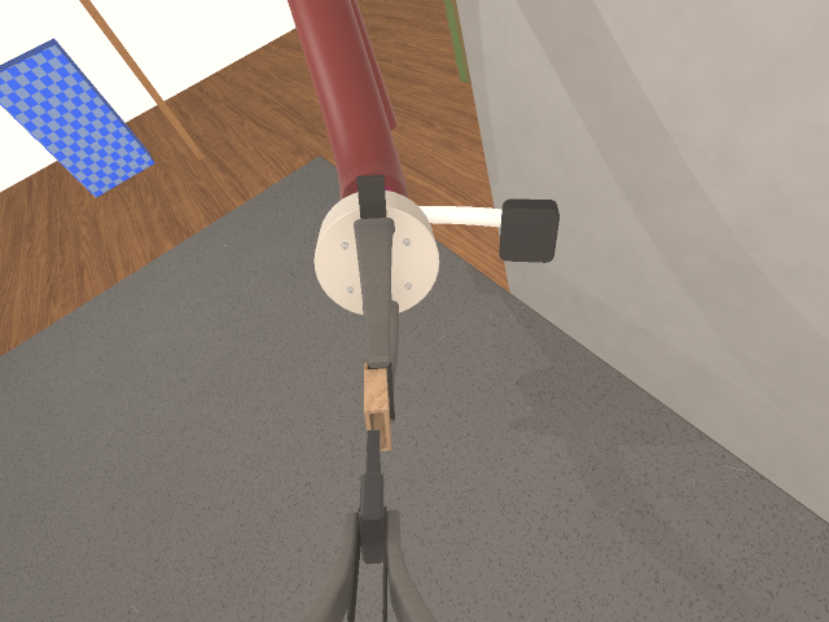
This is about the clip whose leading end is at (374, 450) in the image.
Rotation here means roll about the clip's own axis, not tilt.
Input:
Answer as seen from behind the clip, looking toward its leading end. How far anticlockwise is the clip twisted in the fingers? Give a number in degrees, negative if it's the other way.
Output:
-2
